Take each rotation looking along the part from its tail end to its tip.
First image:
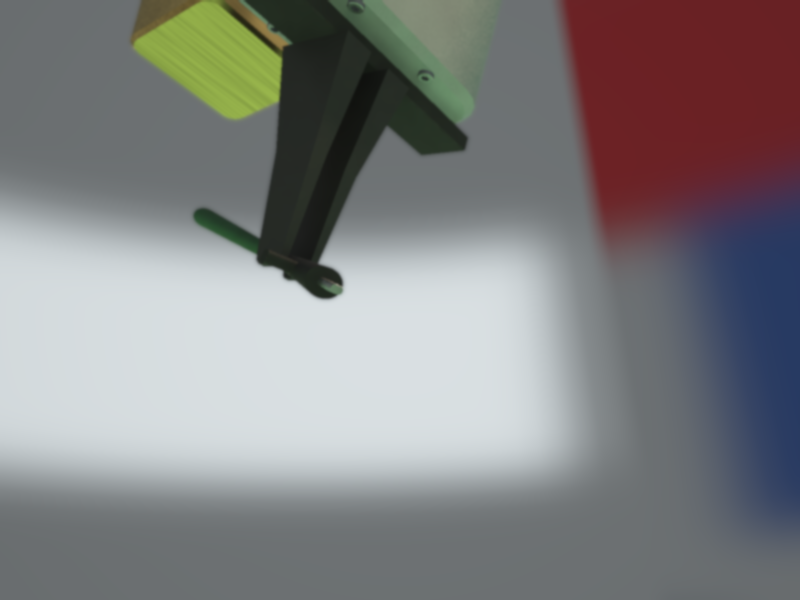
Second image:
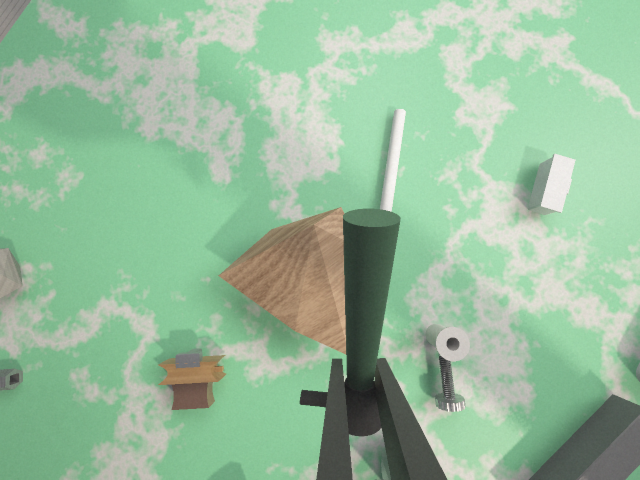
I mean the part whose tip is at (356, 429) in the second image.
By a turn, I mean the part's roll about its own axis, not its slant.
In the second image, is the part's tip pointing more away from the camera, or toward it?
Away

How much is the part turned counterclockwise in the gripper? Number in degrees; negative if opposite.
-6
